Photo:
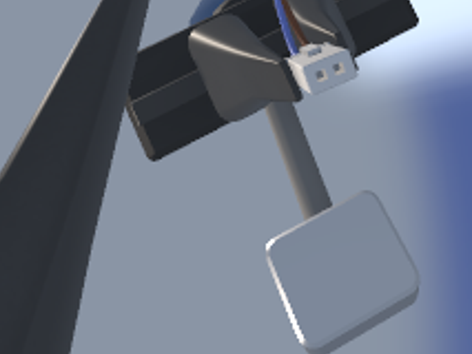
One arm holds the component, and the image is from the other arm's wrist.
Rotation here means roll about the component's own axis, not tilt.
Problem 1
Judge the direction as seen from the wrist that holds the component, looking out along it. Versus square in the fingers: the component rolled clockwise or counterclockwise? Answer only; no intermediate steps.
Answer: Counterclockwise
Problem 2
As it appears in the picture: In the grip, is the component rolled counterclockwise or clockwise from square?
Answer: Clockwise
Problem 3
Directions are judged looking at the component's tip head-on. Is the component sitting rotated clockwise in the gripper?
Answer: Yes
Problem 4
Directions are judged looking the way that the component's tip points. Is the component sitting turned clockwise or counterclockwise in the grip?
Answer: Counterclockwise
